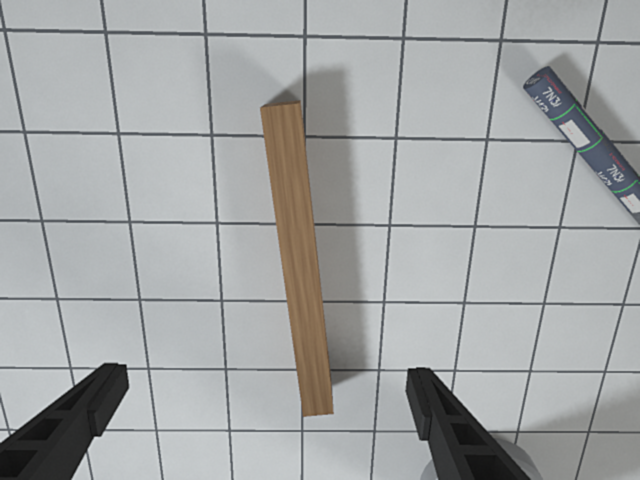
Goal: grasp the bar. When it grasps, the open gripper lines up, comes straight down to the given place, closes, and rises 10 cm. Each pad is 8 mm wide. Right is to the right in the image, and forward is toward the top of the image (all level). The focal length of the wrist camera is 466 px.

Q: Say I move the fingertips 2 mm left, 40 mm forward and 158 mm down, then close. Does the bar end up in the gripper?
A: Yes

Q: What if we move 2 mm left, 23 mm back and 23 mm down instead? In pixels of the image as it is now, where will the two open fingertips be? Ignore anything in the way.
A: (158, 391) and (382, 394)

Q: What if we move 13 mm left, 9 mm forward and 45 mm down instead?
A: (134, 273) and (345, 277)

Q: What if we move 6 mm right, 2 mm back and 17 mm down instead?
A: (171, 345) and (416, 348)

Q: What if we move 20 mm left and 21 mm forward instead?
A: (36, 304) and (332, 309)

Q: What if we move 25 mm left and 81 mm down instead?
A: (140, 258) and (311, 261)

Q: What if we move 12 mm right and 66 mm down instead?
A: (222, 272) and (406, 275)
